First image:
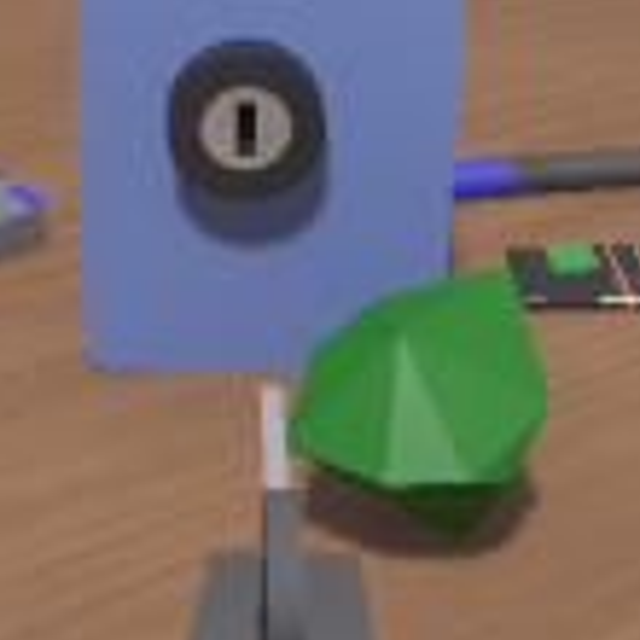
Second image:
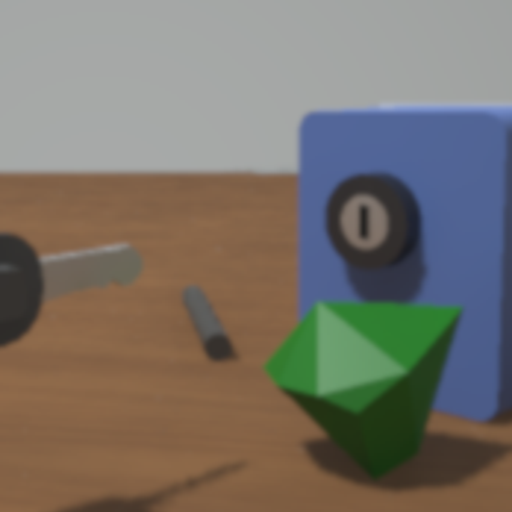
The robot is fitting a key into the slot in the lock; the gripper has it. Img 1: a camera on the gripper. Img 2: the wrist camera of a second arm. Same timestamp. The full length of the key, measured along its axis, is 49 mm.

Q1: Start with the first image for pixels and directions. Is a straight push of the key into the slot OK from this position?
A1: Yes. It's lined up and straight, so guide it straight in.
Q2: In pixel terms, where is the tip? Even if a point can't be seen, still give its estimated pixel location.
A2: [268, 404]
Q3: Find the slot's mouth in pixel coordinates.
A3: [246, 129]
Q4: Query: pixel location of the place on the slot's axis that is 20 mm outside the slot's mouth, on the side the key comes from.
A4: [250, 181]
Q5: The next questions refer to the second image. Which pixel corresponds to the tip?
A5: [138, 263]
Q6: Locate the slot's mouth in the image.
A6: [364, 222]
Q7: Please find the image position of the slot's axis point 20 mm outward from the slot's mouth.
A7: [319, 230]
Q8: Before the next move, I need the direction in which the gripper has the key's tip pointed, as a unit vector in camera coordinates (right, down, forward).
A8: [0.76, -0.10, 0.64]
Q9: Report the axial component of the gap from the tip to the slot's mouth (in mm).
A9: 83.8 mm
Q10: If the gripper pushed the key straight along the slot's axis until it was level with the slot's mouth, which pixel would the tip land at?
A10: [365, 221]
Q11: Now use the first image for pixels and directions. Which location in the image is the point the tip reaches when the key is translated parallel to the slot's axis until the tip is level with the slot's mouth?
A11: [248, 128]
